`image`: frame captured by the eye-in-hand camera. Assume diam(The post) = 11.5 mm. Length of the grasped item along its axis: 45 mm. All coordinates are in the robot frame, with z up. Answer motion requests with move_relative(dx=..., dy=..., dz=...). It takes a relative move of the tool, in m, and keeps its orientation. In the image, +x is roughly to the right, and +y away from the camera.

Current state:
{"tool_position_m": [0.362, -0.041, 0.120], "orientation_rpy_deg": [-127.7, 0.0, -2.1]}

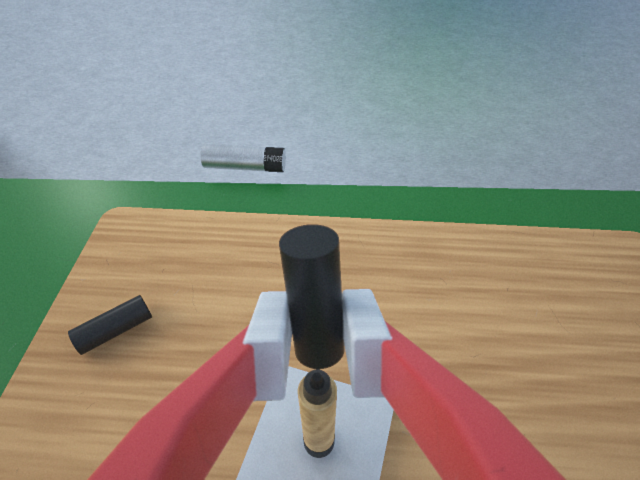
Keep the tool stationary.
move_relative(dx=0.000, dy=0.000, dz=0.000)
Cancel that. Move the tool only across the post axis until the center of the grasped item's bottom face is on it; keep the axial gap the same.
move_relative(dx=-0.001, dy=-0.001, dz=0.000)
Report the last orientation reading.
[-127.7, 0.0, -2.1]
